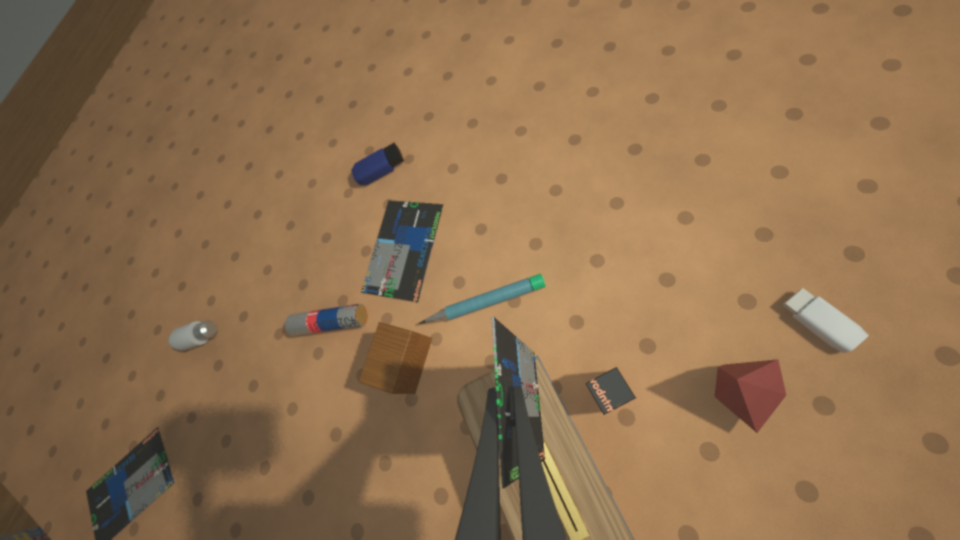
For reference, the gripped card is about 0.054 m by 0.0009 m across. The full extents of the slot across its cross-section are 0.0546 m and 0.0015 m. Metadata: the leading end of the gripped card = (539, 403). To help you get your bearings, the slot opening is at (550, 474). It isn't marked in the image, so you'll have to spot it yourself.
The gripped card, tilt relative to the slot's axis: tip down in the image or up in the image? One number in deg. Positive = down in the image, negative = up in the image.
+1
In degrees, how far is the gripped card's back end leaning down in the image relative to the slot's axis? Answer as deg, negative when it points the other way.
-1
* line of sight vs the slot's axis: 8°
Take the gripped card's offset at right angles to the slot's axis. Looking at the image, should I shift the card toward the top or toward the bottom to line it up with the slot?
Shift it toward the bottom of the image.
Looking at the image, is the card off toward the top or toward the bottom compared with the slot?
It's off toward the top of the image.
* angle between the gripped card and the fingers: 50°
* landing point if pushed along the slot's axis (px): (540, 403)
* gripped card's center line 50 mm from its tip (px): (519, 399)
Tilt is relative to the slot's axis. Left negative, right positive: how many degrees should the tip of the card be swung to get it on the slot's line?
-6°
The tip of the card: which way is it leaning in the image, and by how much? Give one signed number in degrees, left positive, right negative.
-6°
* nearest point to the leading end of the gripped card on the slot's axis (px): (549, 477)
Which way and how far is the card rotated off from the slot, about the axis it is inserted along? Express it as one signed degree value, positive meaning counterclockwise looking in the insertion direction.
-22°
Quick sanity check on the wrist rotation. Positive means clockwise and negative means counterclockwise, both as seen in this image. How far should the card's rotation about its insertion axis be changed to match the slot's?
-22°
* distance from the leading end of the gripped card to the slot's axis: 35.3 mm
